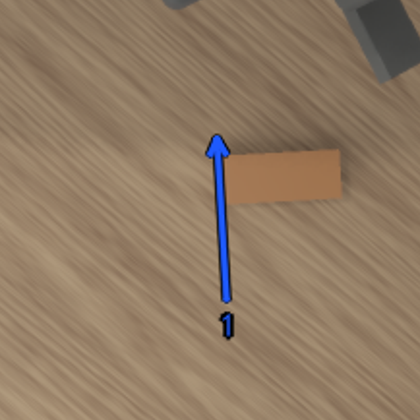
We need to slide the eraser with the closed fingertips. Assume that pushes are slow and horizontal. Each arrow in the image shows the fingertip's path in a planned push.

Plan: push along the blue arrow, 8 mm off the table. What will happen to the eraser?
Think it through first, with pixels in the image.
The push goes from (226, 299) to (217, 138).
In the image, it goes mostly up.
The center of mass is at (277, 176).
The push's line passes left of the center of mass.
Pushing up, left of the center of mass, turns it clockwise.
Answer: It slides, and turns clockwise by about 50° (seen from above).
